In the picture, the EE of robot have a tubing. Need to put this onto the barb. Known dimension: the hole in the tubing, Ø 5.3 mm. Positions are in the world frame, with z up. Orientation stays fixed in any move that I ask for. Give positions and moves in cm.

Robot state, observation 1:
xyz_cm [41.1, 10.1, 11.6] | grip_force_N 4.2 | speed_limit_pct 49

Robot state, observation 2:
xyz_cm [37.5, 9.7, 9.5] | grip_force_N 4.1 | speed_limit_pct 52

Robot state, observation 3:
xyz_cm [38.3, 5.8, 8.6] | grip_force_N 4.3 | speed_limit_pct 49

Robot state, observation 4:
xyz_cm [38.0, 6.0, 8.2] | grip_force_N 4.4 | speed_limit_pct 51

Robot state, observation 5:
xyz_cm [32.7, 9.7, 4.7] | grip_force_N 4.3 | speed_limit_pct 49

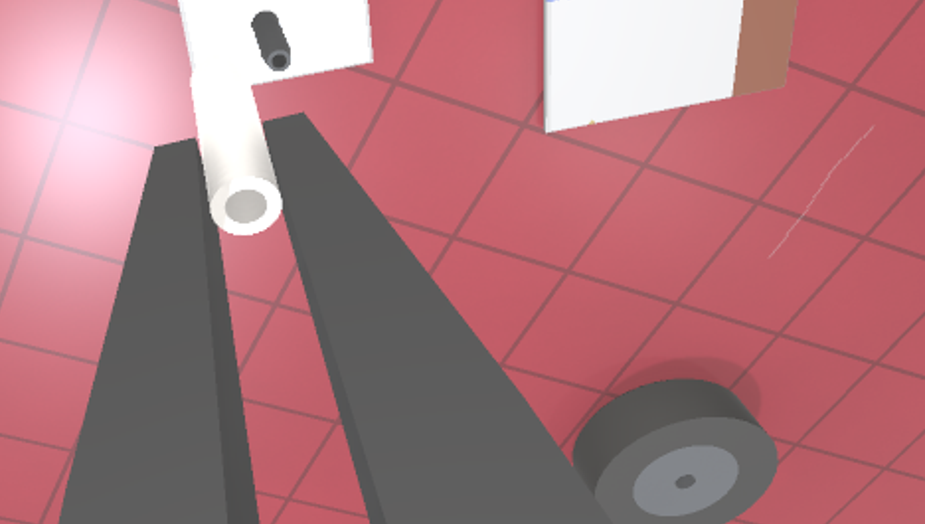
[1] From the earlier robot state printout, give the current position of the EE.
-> [32.7, 9.7, 4.7]
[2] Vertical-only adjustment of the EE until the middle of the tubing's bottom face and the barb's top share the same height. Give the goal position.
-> [32.7, 9.7, 4.3]
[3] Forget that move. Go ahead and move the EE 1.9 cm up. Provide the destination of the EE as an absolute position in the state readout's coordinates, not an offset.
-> [32.7, 9.7, 6.6]
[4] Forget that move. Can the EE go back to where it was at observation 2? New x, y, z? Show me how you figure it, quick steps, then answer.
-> Now at [32.7, 9.7, 4.7]
Move by [4.8, 0.0, 4.8]
x: 32.7 + 4.8 = 37.5
y: 9.7 + 0.0 = 9.7
z: 4.7 + 4.8 = 9.5
=> [37.5, 9.7, 9.5]
